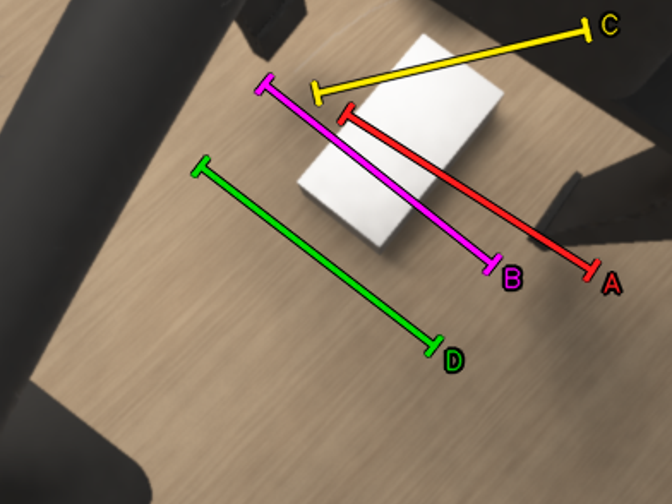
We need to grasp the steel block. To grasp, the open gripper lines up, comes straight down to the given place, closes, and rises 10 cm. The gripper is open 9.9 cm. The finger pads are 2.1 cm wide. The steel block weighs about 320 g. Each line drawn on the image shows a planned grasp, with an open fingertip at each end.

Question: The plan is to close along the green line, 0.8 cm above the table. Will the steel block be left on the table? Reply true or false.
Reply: true
